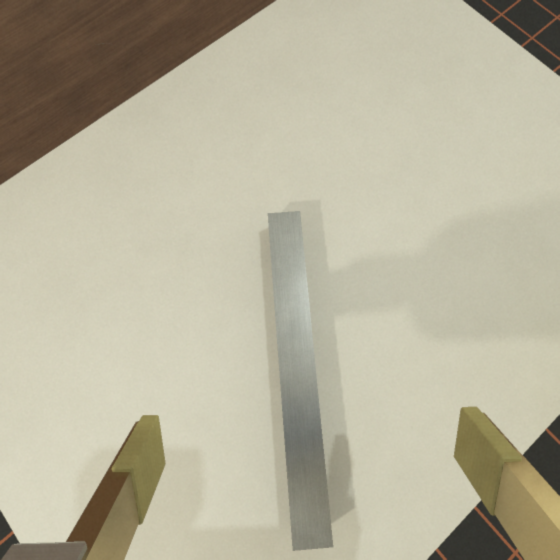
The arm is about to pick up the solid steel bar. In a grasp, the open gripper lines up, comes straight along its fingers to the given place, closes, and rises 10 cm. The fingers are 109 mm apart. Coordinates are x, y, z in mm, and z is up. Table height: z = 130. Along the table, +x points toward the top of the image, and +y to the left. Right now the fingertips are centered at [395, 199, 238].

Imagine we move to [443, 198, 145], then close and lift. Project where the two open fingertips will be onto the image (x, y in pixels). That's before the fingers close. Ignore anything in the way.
[216, 331] and [378, 327]

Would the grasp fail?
No
